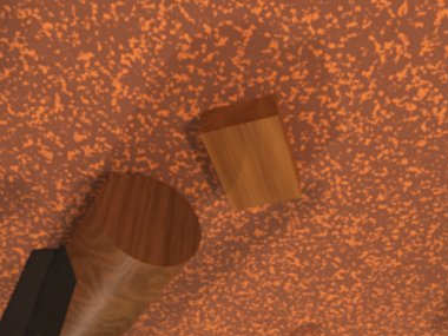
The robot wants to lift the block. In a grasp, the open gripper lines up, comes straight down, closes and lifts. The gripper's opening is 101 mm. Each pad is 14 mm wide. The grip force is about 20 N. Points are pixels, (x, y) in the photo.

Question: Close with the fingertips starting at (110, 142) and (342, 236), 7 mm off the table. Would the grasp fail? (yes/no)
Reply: yes
